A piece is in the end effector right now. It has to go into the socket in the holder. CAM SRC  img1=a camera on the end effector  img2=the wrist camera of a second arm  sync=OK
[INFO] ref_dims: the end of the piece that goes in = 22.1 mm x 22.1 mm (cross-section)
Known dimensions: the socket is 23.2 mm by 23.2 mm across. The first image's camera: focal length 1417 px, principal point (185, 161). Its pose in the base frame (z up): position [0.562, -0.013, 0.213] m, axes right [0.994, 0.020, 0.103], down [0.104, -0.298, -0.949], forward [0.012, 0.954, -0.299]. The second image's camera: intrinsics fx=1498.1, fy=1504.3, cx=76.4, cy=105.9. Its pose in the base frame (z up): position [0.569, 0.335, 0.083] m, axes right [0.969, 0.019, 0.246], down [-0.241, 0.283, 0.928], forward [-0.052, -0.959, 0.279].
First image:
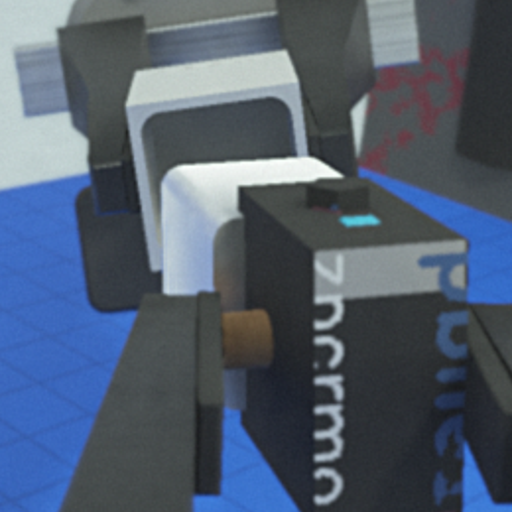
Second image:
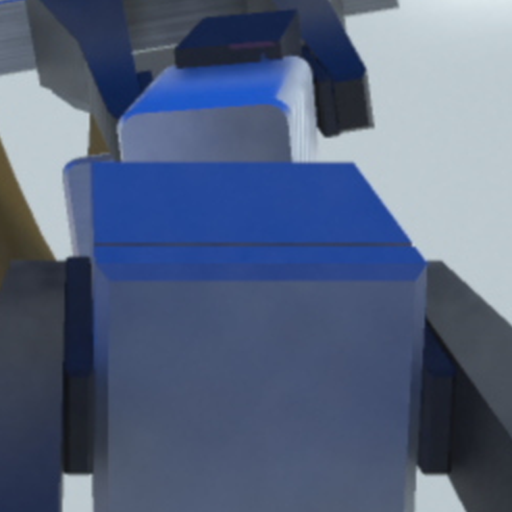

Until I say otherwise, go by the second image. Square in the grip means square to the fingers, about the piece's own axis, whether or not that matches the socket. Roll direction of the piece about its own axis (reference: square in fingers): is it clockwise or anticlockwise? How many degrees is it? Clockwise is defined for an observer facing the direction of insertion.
Anticlockwise, 3 degrees
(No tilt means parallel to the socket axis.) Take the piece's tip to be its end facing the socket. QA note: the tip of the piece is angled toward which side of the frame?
Left
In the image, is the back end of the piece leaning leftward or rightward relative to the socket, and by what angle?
Rightward, 13°
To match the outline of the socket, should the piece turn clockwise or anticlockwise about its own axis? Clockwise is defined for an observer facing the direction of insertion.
Anticlockwise
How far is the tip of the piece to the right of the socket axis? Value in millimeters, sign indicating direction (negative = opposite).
2.2
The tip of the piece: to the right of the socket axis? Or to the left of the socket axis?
Right
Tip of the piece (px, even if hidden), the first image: (244, 243)
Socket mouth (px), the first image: (223, 178)
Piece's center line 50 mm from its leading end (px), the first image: (376, 374)
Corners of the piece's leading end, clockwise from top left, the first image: (163, 169), (321, 159), (321, 313), (166, 327)
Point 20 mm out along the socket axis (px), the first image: (226, 211)
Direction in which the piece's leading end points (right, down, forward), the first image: [-0.21, -0.20, 0.96]
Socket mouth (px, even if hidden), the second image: (219, 287)
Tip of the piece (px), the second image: (210, 191)
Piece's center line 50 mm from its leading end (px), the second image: (256, 105)
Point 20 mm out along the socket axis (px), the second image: (203, 230)
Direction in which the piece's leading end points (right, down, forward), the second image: [-0.23, 0.21, -0.95]
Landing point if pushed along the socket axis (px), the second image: (239, 279)
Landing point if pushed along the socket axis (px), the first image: (237, 181)
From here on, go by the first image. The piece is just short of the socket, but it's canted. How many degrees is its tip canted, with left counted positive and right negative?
+13°
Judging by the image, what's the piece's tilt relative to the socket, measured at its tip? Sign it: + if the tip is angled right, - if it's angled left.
-13°
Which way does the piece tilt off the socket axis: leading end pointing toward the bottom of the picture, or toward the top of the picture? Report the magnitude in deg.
Down, 1 degree
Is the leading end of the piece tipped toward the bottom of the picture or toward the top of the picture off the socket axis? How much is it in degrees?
Down, 1 degree
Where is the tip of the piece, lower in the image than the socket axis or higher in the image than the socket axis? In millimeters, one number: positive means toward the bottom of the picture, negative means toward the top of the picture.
0.5
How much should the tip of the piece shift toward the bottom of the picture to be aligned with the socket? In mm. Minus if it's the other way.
-0.5
